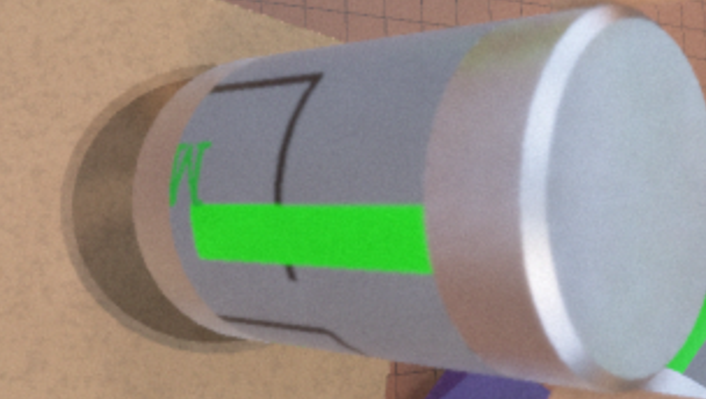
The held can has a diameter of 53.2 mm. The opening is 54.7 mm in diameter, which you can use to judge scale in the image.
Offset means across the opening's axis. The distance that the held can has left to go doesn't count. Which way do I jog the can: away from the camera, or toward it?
toward

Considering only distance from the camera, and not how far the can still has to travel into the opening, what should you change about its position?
Move it closer to the camera

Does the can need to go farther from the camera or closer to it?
Closer to the camera, by 2.8 mm.

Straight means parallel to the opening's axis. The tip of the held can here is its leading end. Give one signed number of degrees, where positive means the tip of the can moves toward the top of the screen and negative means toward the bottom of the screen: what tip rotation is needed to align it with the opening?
-12

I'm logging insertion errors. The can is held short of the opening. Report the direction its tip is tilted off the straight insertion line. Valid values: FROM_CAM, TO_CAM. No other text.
TO_CAM

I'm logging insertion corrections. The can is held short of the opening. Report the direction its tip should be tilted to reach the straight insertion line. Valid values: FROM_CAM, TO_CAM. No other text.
FROM_CAM

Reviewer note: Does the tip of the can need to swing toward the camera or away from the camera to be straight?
The tip needs to swing 17° away from the camera.
